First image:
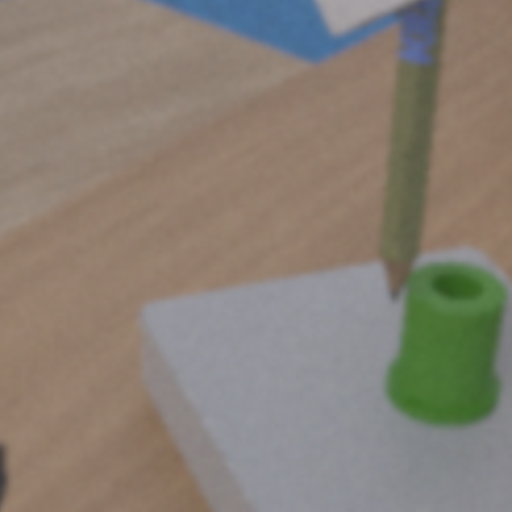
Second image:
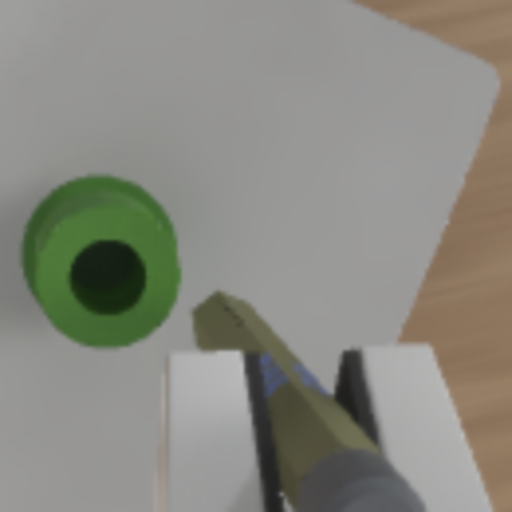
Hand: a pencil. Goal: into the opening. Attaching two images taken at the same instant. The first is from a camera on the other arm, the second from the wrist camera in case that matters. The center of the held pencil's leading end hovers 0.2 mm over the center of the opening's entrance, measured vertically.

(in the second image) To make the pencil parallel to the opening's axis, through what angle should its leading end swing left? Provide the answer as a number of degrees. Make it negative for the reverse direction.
0

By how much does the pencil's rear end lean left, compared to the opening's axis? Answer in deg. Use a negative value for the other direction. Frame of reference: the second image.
0
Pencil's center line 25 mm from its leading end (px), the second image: (236, 342)
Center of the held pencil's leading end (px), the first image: (394, 301)

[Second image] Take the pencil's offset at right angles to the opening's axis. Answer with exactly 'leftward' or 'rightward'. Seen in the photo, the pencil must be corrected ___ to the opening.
leftward

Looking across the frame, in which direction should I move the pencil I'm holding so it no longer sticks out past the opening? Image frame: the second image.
To the left.
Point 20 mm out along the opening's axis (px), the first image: (469, 198)
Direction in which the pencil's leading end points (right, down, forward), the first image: [-0.04, 0.81, 0.59]
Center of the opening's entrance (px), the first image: (457, 286)
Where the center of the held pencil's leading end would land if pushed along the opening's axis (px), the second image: (210, 307)

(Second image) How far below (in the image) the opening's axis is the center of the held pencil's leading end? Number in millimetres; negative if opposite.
+4

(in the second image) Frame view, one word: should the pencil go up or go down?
up
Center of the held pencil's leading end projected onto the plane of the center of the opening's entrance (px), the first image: (394, 302)
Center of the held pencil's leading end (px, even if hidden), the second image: (210, 307)
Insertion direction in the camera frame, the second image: [0.02, -0.07, 1.00]
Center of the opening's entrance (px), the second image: (108, 277)
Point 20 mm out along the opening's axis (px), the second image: (116, 301)
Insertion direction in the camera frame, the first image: [-0.05, 0.81, 0.59]
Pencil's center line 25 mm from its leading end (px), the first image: (406, 188)
